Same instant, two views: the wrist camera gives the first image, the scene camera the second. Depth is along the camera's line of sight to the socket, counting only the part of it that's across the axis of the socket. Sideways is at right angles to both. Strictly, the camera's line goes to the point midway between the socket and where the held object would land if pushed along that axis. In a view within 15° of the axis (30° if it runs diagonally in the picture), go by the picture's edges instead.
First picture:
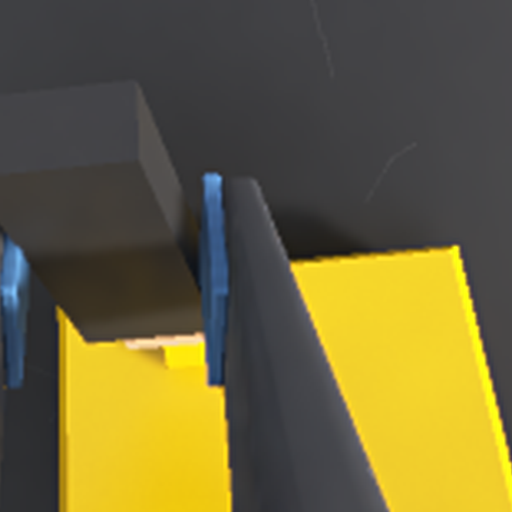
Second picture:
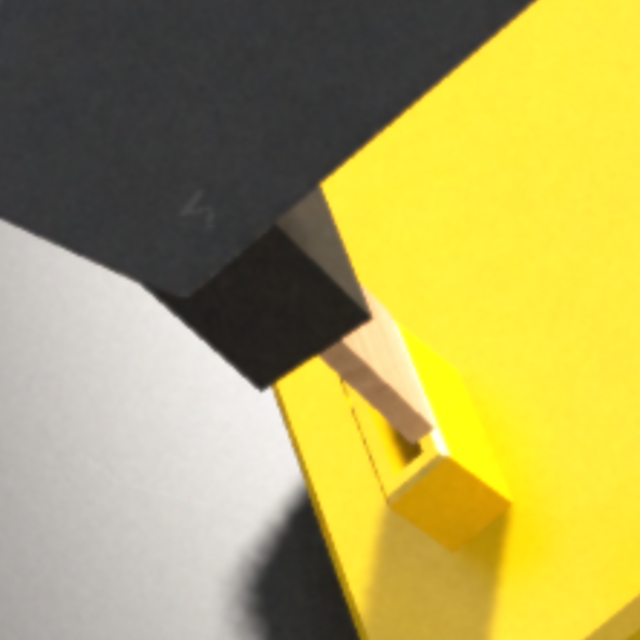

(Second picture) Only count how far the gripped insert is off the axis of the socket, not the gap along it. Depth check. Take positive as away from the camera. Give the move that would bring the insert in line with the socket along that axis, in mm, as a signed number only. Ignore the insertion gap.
+7.2

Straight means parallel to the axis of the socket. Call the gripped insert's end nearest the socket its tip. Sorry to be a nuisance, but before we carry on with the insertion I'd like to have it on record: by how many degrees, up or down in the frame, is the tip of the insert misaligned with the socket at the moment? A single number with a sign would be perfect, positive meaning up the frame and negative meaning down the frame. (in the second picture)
-4.8°

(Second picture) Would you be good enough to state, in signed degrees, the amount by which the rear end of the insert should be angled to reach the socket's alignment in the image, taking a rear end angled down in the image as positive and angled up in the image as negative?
+4.8°

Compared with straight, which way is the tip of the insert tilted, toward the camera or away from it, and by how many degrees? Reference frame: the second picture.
Away from the camera, 7.7°
